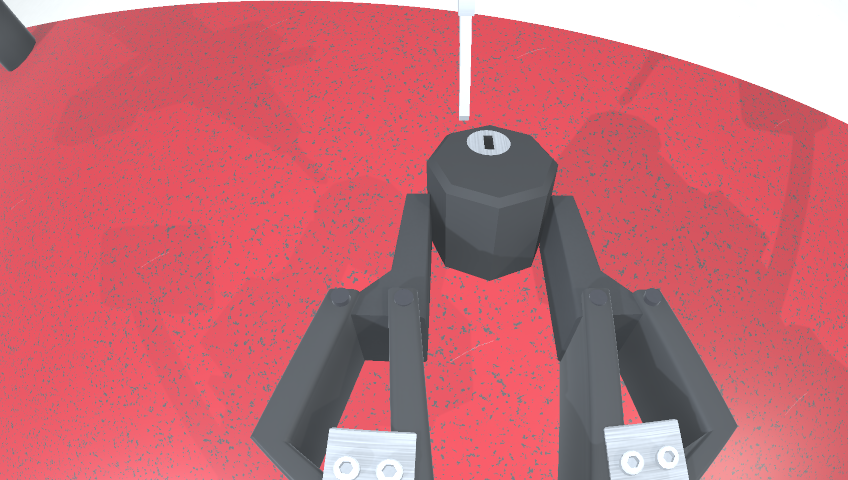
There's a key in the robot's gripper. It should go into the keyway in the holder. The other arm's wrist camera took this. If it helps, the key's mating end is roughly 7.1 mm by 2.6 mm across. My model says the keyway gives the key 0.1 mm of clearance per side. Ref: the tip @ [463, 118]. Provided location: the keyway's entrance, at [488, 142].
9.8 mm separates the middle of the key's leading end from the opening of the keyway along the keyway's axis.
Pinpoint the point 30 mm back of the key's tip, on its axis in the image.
[465, 16]
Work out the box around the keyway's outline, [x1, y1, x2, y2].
[483, 135, 494, 149]
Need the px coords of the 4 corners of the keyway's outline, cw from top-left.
[483, 135], [492, 135], [494, 149], [484, 149]
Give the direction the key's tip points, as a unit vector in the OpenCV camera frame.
[0.03, 0.69, 0.72]
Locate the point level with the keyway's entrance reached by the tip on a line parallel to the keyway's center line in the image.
[462, 147]
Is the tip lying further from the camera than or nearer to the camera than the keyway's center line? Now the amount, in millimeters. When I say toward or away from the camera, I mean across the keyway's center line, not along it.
Nearer, 3 mm
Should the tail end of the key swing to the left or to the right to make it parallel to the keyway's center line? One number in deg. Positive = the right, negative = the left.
0
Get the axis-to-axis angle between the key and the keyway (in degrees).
0°
